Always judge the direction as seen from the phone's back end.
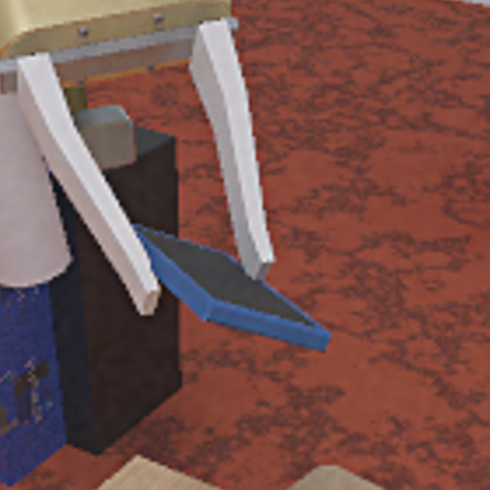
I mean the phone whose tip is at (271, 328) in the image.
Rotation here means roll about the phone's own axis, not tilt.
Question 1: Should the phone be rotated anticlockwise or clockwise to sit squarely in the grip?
clockwise
